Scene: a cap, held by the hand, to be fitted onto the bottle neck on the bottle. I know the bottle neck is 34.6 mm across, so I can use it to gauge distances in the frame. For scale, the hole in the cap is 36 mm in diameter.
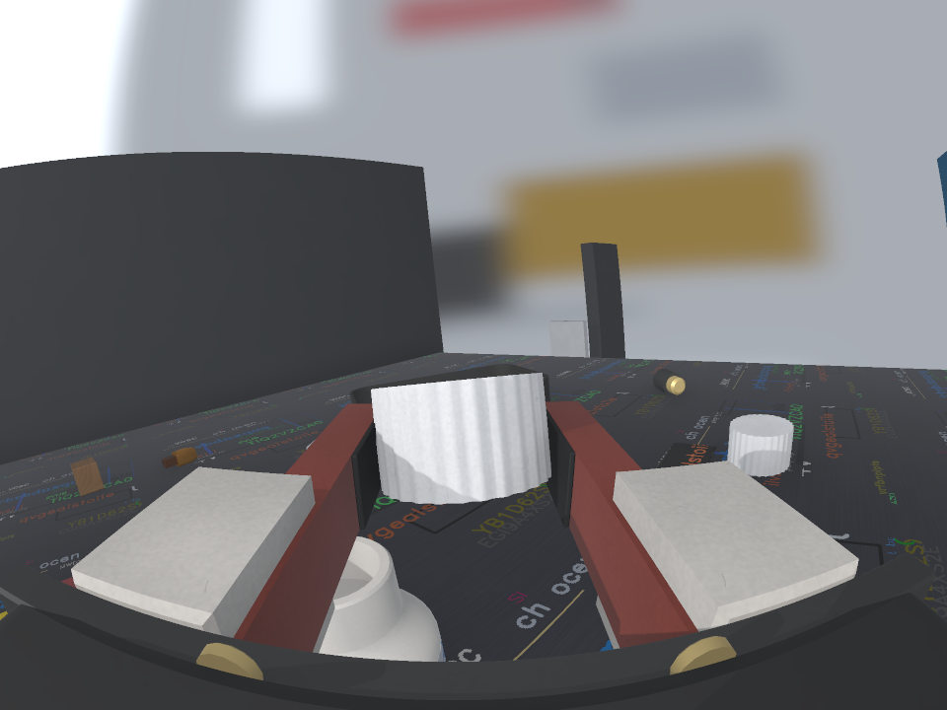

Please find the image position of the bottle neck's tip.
[326, 567]
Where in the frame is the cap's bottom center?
[466, 480]
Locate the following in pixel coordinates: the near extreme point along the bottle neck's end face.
[324, 607]
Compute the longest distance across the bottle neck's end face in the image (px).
125 px
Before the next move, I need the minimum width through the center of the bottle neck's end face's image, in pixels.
69 px
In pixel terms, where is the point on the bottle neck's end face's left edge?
[266, 574]
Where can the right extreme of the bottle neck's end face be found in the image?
[389, 558]
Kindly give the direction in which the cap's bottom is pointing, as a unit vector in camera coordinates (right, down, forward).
[0.10, 0.99, -0.07]
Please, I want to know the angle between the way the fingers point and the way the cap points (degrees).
103.6°
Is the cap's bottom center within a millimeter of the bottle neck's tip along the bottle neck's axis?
No
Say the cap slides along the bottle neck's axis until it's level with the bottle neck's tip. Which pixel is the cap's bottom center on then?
[475, 551]
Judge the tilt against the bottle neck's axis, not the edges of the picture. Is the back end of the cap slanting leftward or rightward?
It slants rightward.
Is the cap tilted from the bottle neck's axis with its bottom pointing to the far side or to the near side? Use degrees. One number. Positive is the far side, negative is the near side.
-12.2
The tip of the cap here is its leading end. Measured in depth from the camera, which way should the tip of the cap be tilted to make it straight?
Away from the camera
